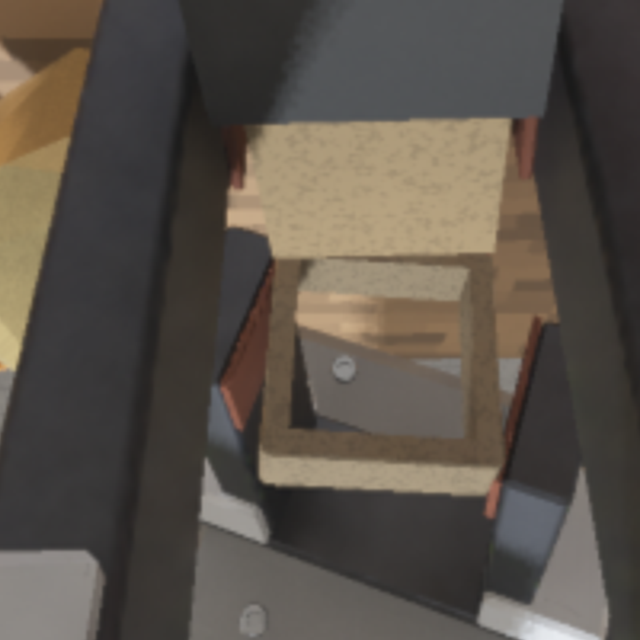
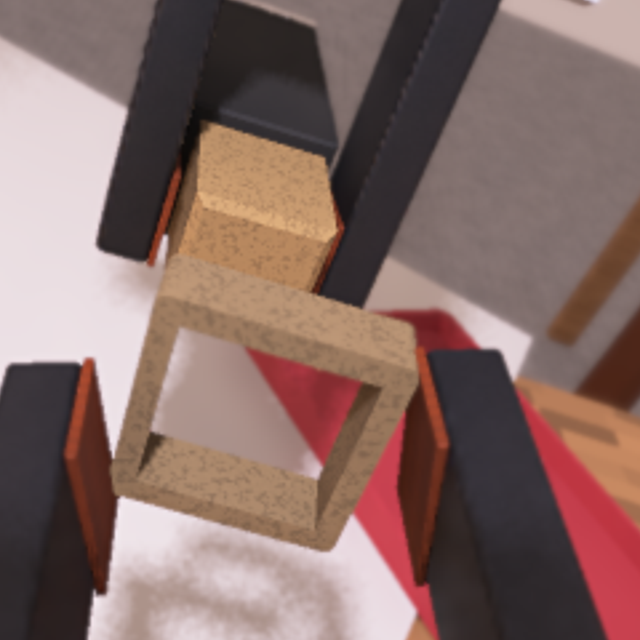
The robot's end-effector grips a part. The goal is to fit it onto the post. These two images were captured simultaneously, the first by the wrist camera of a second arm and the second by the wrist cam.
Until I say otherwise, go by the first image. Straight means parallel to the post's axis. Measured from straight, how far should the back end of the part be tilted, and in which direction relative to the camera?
2.0°, away from the camera
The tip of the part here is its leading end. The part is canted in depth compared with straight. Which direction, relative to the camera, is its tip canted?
Away from the camera
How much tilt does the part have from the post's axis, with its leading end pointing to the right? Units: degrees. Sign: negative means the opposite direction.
7.2
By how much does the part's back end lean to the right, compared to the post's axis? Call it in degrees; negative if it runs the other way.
-7.2
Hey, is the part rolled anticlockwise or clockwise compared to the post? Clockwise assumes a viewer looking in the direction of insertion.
Anticlockwise
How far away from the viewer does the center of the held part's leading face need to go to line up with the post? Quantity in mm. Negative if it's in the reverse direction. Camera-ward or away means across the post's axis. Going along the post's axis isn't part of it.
5.2
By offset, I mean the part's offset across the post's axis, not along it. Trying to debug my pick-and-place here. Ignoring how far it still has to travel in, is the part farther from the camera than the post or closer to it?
Closer
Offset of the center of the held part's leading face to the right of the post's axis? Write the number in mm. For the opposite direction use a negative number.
-0.6
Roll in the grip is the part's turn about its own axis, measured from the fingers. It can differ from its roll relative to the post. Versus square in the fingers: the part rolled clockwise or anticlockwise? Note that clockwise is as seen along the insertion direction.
Clockwise
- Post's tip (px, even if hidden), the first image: (381, 167)
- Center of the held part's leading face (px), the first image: (384, 343)
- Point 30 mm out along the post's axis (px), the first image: (387, 298)
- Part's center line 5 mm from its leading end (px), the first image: (380, 361)
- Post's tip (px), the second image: (245, 277)
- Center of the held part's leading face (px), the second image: (259, 387)
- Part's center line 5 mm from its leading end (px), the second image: (255, 414)
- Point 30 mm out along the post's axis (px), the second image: (248, 416)
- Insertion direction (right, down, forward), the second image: [-0.02, -0.67, 0.74]
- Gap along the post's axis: 31.0 mm
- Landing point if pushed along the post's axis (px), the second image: (254, 246)
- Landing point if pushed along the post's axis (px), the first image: (377, 214)
